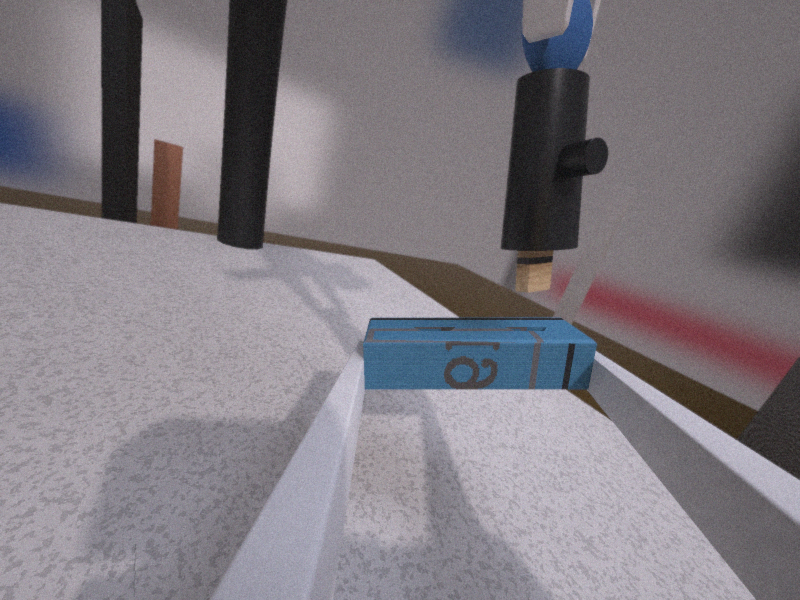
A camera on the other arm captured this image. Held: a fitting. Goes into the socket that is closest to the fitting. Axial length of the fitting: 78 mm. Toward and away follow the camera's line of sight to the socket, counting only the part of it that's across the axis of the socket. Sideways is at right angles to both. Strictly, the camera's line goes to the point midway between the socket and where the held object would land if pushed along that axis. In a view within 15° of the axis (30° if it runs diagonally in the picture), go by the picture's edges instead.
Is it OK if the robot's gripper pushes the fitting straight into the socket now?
Not yet. Turn the fitting 24° clockwise, as seen from its back end. Shift the fitting 0.8 mm left and 1.5 mm to the far side. Then push it straight in.

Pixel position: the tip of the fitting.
(535, 290)

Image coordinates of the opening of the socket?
(527, 329)

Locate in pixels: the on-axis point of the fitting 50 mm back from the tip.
(551, 103)

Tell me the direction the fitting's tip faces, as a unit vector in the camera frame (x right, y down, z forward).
[0.02, 0.97, 0.25]

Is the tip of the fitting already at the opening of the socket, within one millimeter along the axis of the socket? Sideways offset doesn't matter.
No

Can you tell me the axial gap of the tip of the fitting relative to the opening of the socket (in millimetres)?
13.2 mm

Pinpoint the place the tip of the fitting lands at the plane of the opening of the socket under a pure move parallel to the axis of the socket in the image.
(530, 330)

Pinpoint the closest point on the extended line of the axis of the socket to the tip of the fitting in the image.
(532, 288)
